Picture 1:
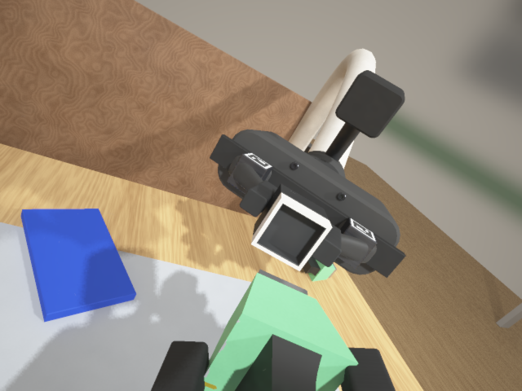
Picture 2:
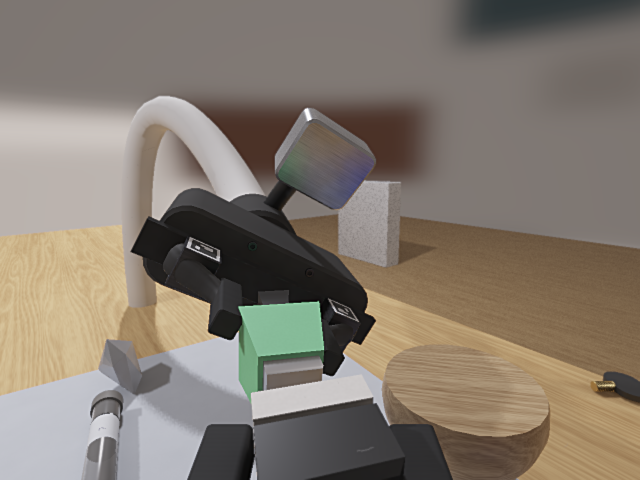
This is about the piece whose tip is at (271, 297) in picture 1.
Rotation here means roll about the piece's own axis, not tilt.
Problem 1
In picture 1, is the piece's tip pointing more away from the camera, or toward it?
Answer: Away
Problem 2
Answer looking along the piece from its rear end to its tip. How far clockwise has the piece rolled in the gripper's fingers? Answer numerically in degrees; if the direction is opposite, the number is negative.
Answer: 27
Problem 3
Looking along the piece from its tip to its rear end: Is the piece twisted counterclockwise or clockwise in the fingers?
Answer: Counterclockwise
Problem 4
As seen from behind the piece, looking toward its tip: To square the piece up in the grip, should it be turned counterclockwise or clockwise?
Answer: Counterclockwise
